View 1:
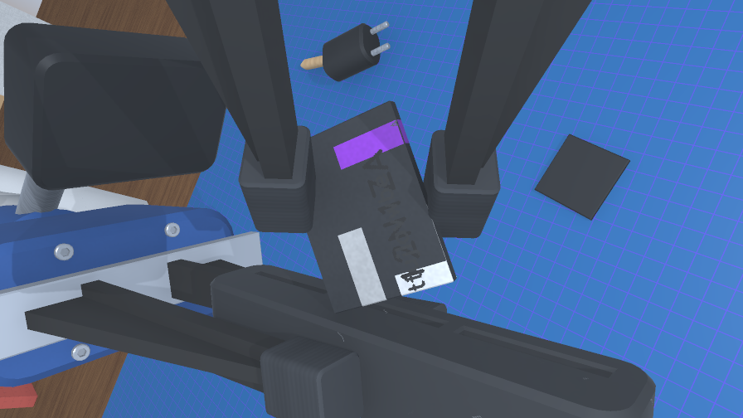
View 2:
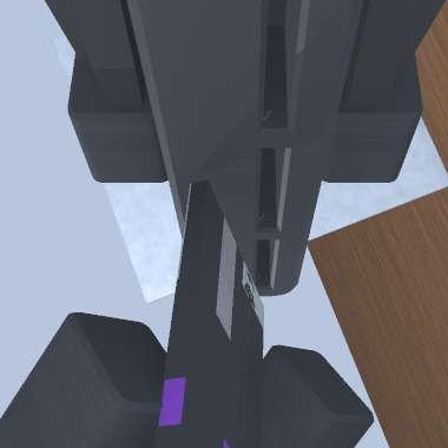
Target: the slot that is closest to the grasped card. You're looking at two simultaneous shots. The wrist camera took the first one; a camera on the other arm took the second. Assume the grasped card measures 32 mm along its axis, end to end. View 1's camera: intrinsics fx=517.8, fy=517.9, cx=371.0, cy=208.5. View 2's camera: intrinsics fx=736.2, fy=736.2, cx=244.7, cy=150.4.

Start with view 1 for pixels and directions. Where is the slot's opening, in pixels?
(387, 308)
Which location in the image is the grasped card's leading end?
(393, 297)
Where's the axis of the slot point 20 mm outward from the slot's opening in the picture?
(385, 205)
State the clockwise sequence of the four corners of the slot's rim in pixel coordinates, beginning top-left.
(337, 296), (345, 293), (445, 321), (437, 326)
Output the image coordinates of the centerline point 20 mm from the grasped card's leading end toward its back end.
(356, 190)
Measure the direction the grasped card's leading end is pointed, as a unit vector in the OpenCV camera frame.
[0.33, 0.94, -0.03]
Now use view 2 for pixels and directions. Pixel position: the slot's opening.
(270, 195)
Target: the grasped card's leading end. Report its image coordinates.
(230, 249)
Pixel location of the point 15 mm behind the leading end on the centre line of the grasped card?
(222, 358)
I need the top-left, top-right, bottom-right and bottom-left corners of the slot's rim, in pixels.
(261, 150), (285, 150), (276, 231), (258, 231)
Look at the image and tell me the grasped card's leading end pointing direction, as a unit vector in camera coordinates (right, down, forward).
[0.04, -0.67, 0.74]
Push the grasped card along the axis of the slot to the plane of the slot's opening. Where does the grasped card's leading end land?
(230, 211)
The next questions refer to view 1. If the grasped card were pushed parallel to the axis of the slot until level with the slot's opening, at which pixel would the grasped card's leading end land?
(393, 322)
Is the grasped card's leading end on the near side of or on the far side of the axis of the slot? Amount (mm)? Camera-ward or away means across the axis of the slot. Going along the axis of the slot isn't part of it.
6.9 mm to the near side
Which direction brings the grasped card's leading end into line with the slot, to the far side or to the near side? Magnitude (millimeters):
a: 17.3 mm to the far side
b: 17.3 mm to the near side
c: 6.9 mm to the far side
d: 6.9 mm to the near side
c
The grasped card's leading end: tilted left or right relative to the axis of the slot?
right
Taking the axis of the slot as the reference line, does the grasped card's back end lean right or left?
left
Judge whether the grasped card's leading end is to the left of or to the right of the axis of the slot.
right
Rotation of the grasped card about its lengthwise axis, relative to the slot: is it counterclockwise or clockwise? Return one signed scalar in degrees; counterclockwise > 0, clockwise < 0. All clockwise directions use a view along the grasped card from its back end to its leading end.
16
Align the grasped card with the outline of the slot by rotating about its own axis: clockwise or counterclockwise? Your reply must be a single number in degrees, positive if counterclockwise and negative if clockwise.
-16
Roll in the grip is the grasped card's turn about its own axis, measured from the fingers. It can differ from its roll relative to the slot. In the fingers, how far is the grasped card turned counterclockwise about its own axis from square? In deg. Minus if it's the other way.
-26
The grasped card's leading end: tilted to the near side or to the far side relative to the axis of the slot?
near side
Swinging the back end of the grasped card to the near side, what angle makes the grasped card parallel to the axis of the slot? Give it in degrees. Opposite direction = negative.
12
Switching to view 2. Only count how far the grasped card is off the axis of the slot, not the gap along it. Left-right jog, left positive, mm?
-4.8 mm
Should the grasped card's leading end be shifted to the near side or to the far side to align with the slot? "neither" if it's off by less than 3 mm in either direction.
near side
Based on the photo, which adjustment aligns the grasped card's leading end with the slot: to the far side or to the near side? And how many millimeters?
5.1 mm to the near side
